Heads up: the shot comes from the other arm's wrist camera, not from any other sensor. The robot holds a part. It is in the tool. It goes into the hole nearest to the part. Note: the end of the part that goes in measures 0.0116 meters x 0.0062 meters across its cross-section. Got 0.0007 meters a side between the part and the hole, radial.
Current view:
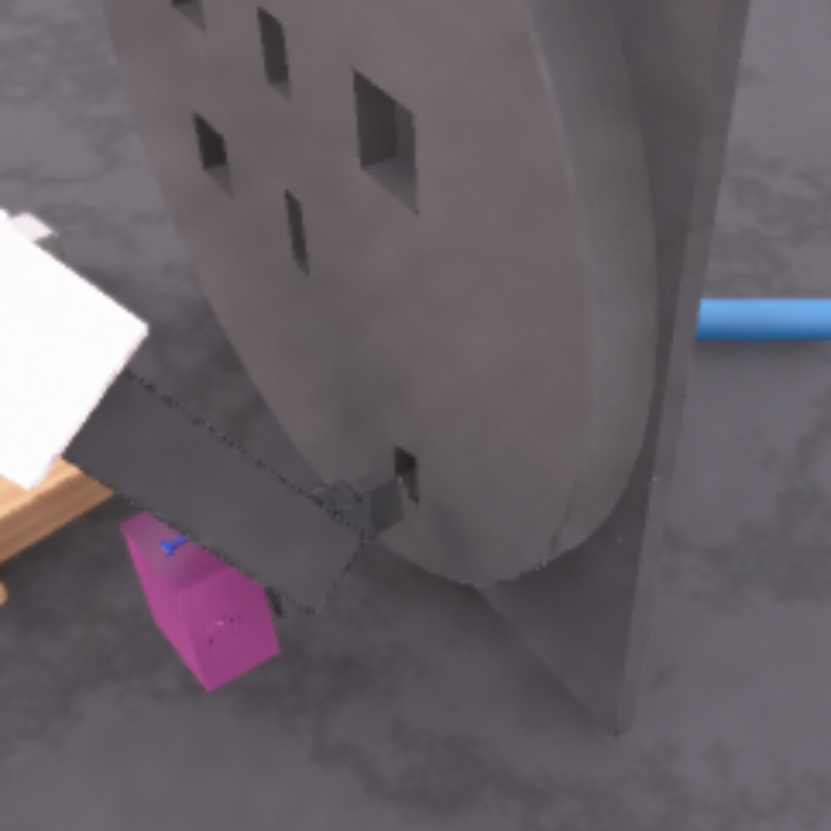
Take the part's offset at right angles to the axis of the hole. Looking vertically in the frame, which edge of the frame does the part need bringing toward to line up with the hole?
The top edge
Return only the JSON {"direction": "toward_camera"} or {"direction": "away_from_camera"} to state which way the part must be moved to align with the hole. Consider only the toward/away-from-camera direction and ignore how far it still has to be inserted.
{"direction": "away_from_camera"}
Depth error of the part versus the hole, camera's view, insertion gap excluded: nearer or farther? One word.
nearer
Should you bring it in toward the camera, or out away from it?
Out away from it
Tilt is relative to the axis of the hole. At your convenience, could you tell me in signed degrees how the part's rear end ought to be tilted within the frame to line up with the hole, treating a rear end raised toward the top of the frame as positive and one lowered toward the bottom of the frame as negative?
+2°
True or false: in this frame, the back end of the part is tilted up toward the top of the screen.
False
